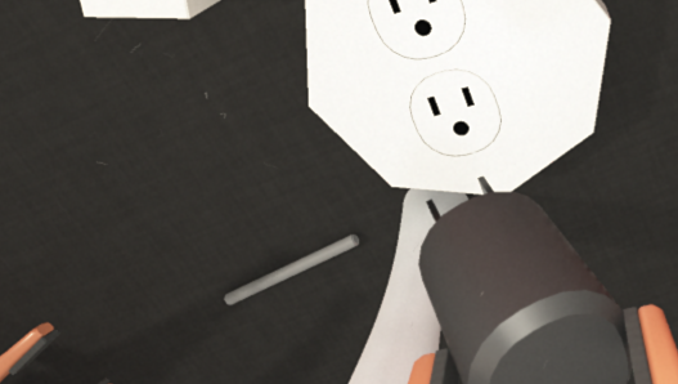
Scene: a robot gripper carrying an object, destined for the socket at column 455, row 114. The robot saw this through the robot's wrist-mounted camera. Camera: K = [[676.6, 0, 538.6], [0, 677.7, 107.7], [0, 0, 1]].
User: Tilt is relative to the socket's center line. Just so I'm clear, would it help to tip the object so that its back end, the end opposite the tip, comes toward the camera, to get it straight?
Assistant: No

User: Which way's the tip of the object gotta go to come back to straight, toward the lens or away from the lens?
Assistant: Toward

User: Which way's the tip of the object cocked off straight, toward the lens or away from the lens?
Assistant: Away

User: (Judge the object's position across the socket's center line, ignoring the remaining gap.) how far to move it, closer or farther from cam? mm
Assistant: farther, 15.1 mm

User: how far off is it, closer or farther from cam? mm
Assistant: closer, 15.1 mm

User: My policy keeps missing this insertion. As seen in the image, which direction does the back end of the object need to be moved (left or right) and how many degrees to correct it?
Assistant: Left, 20.3 degrees

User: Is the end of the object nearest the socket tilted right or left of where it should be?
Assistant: left

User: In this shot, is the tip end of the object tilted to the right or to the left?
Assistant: It's tilted to the left.

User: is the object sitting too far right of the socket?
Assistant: yes
